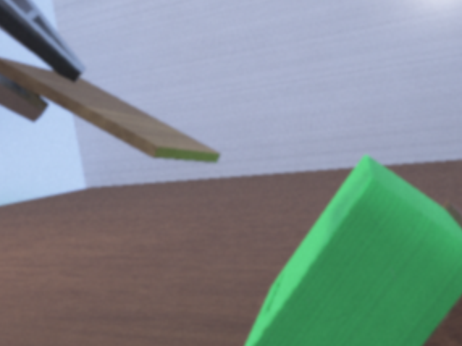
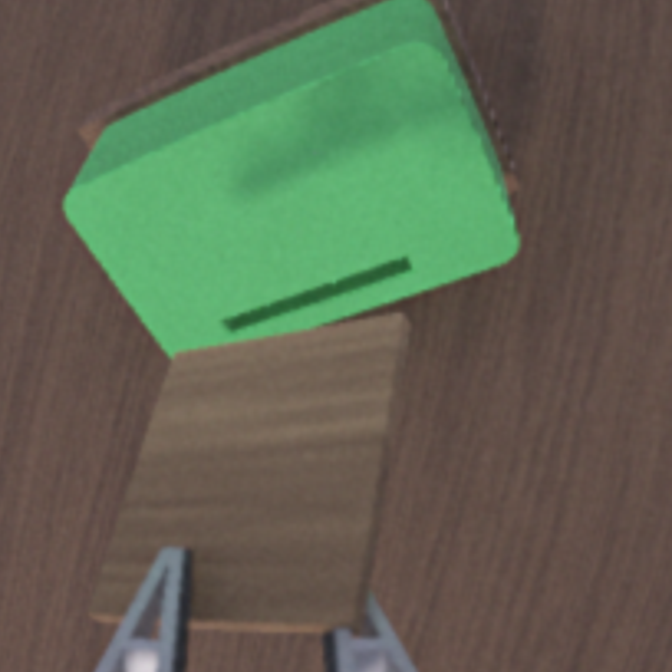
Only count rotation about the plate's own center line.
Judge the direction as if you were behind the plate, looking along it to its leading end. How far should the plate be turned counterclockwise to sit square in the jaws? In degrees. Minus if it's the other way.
-30

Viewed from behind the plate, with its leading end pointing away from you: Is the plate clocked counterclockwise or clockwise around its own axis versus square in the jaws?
counterclockwise
